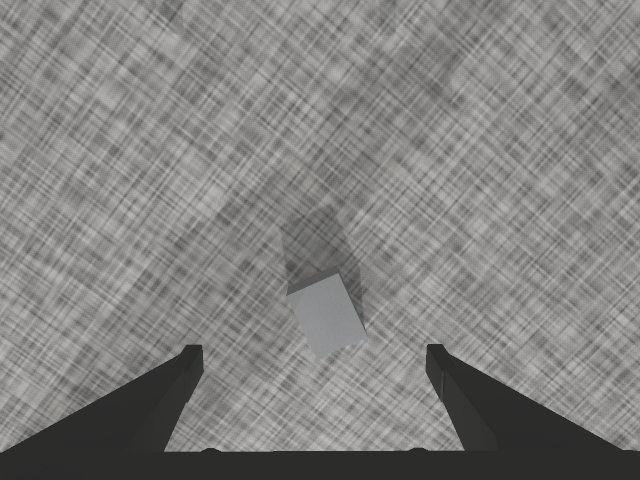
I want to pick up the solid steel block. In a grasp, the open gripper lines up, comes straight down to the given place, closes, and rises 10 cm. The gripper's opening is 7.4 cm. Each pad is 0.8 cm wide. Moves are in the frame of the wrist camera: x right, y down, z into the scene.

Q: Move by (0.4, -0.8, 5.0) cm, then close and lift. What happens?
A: It's held firmly, and lifts cleanly.

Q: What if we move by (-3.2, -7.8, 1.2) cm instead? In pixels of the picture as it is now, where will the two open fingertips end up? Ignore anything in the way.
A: (124, 131) and (330, 132)

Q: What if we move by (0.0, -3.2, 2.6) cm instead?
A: (221, 259) and (409, 259)

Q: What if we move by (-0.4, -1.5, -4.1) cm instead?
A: (139, 340) and (449, 340)

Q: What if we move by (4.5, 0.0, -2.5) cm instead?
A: (343, 383) and (611, 383)
